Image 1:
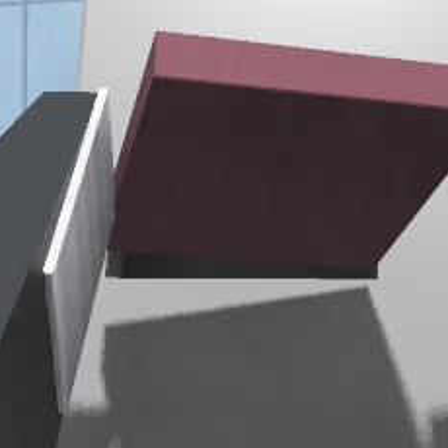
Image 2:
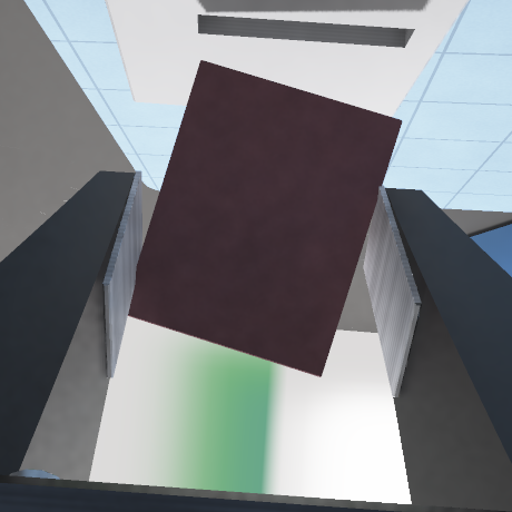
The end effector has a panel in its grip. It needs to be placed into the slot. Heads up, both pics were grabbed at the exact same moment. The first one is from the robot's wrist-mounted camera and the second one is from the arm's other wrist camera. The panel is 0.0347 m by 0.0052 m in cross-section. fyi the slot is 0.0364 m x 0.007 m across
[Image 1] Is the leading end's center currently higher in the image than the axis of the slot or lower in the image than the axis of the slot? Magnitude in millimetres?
1.1 mm lower

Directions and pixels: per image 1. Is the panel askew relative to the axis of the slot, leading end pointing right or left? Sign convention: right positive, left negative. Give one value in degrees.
-12.9

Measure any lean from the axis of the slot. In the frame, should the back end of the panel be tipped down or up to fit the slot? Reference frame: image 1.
down

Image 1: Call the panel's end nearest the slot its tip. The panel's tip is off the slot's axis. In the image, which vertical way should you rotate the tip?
Up
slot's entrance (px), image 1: (243, 252)
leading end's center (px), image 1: (240, 241)
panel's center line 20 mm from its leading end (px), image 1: (275, 174)
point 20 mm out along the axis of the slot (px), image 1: (238, 216)
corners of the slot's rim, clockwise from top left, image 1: (108, 226), (377, 228), (378, 279), (105, 277)
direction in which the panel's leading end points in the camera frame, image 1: [-0.28, 0.51, 0.81]
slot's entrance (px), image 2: (303, 31)
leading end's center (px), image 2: (299, 93)
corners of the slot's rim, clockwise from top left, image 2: (197, 14), (415, 29), (404, 47), (198, 33)
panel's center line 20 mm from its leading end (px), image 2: (264, 206)
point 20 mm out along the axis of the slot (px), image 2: (296, 143)
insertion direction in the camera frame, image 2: [0.08, -0.98, 0.15]
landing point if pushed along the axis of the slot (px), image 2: (304, 28)
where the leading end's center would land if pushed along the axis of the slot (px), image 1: (242, 260)

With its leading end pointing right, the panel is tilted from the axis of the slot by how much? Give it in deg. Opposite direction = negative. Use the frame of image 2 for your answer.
13.7

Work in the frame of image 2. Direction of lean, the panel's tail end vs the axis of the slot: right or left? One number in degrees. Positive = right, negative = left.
-13.7
